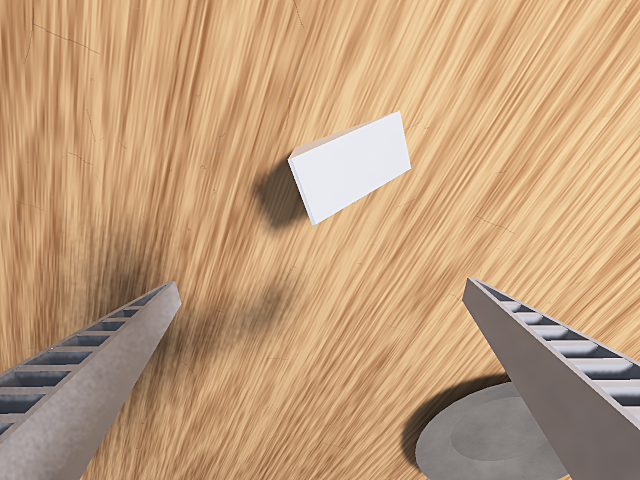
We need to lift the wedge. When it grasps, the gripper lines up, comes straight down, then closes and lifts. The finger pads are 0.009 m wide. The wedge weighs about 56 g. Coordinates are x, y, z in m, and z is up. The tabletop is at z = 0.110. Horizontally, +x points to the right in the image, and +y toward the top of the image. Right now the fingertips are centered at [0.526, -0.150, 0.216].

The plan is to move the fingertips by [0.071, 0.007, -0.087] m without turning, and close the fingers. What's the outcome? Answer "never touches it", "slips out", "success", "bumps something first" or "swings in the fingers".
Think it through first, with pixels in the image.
Open fingertips: [356, 199] and [516, 197]
Their height above the table: 0.019 m
Way in: a finger hits the wedge at [354, 201].
Answer: bumps something first

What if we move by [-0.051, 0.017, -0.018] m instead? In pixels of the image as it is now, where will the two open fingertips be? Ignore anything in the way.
[52, 226] and [314, 223]

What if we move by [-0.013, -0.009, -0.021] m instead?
[173, 281] and [405, 278]

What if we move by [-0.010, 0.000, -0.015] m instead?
[170, 270] and [421, 267]

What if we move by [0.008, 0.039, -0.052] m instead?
[230, 153] and [446, 150]
